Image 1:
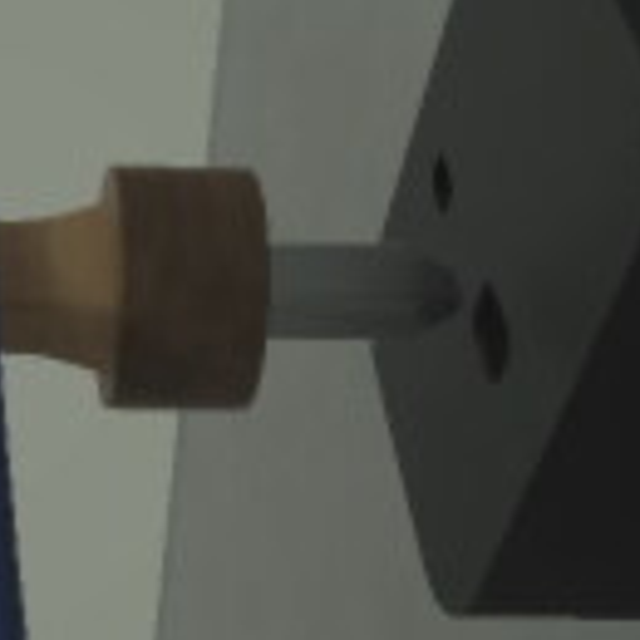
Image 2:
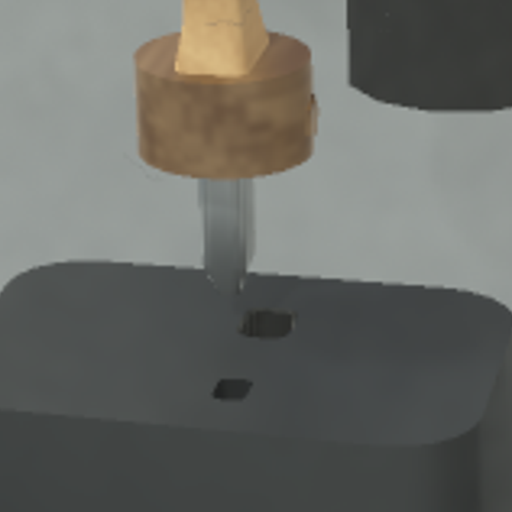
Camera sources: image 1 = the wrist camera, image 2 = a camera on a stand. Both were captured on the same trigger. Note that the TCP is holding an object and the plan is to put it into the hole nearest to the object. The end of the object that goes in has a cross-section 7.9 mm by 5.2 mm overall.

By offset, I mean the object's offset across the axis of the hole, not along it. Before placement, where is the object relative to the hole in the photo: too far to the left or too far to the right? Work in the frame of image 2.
It's too far to the left.
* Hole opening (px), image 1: (490, 333)
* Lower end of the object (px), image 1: (454, 293)
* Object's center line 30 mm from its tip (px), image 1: (88, 287)
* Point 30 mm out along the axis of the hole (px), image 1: (131, 328)
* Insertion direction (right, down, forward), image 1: [1.00, 0.01, 0.02]
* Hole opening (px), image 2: (267, 322)
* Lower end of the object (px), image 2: (230, 290)
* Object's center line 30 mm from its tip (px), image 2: (221, 42)
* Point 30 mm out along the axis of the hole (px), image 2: (259, 75)
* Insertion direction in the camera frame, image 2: [0.07, 0.97, 0.23]
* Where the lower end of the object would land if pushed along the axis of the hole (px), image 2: (231, 322)
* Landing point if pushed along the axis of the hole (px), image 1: (502, 293)
